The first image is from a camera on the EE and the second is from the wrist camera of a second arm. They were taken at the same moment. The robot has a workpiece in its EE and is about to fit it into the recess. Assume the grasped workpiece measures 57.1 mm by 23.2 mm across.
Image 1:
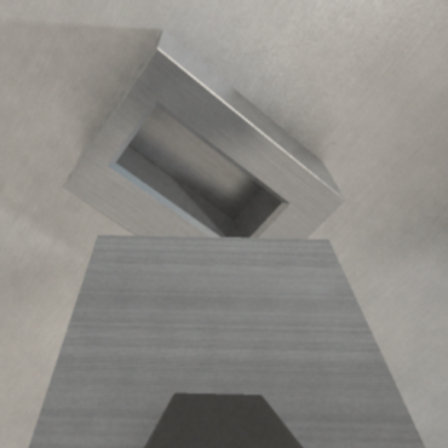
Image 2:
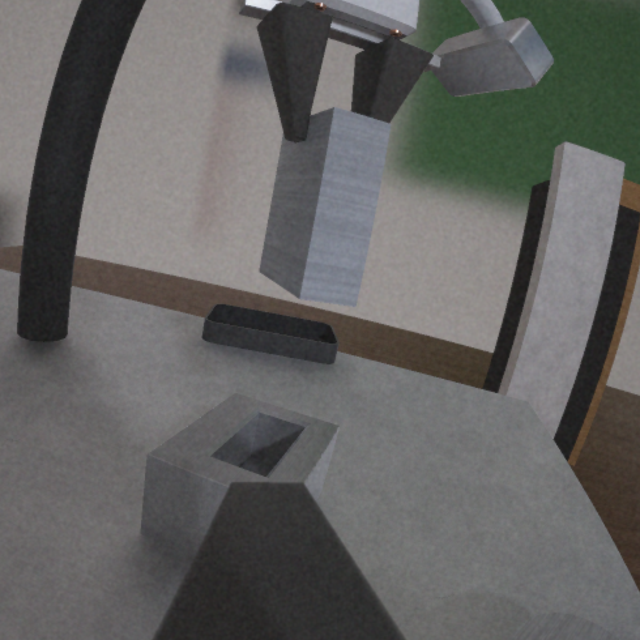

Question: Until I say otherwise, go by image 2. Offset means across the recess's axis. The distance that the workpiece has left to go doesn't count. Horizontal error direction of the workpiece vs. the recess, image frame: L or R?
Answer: R
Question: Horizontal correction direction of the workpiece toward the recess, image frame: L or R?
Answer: L
